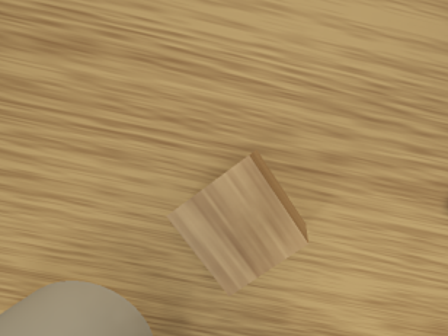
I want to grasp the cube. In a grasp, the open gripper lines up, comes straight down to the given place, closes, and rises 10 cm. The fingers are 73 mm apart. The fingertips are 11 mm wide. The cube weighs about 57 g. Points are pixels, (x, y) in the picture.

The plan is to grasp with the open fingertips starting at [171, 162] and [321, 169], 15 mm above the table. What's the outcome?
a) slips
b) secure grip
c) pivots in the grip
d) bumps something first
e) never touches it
a
